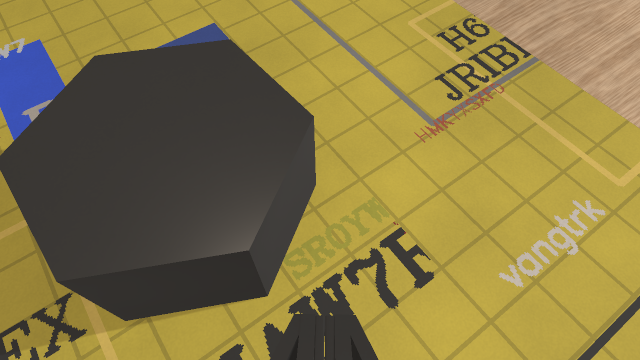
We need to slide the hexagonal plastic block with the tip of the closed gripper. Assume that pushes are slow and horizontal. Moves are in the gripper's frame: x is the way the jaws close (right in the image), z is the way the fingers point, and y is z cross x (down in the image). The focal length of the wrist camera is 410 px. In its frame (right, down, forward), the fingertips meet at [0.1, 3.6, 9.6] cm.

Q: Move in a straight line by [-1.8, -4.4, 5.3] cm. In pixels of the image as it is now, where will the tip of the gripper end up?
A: [272, 109]

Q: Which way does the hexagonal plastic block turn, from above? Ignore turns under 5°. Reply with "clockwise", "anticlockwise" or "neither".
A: anticlockwise

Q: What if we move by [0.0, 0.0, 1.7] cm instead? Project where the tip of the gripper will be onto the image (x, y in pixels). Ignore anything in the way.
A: [325, 292]

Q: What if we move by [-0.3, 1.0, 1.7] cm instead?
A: [315, 320]
